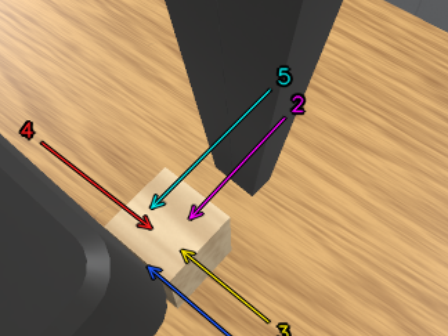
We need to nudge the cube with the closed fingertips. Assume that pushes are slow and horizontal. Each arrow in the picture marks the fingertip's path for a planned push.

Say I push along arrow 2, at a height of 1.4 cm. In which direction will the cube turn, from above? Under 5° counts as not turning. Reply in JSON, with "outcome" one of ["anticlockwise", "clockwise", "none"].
{"outcome": "none"}
